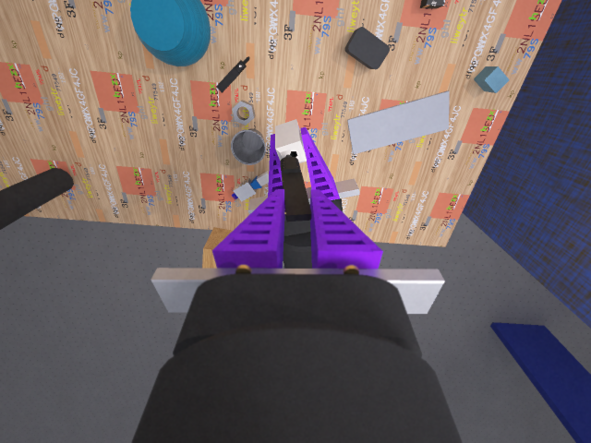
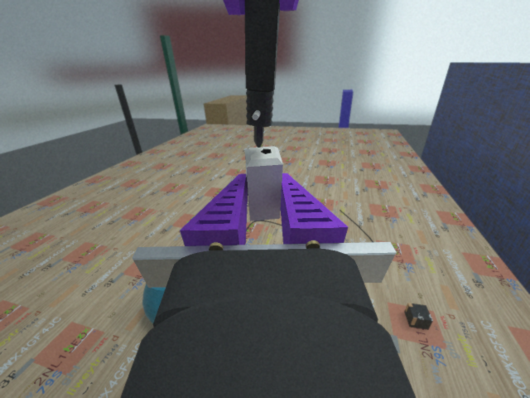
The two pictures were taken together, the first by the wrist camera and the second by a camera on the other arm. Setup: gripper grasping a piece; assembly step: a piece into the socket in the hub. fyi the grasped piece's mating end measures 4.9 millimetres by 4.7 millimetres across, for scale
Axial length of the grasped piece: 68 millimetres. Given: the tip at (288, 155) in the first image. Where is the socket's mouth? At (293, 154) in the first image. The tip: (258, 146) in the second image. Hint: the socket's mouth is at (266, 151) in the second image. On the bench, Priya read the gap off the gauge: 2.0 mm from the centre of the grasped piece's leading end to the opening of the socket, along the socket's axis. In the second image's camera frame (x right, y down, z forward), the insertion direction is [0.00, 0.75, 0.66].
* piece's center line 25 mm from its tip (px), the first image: (291, 173)
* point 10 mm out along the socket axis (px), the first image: (294, 162)
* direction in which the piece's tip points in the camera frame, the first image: [-0.10, -0.63, 0.77]
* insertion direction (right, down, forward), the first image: [-0.07, -0.67, 0.74]
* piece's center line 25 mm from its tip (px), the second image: (260, 94)
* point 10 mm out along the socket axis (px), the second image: (266, 132)
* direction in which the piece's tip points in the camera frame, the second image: [-0.04, 0.78, 0.63]
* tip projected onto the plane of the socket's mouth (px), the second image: (258, 150)
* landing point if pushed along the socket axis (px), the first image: (287, 154)

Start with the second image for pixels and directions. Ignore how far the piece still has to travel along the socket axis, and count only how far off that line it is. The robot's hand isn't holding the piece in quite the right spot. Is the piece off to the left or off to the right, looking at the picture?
It's off to the left.

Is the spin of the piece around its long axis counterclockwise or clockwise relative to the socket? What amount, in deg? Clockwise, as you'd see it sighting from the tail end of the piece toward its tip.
Unclear from this view: somewhere between 30° clockwise and 6° counterclockwise. A closer look or another angle would help.

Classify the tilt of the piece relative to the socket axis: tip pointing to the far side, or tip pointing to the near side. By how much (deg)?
3° to the near side

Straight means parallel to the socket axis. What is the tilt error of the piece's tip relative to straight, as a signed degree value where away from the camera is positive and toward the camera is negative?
-3°

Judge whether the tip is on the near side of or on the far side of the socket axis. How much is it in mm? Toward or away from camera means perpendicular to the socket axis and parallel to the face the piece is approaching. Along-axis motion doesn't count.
1.1 mm to the far side

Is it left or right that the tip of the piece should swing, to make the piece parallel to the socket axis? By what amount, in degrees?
3° right

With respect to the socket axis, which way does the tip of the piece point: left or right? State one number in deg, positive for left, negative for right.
+3

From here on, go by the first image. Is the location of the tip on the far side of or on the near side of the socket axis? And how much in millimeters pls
0.7 mm to the near side
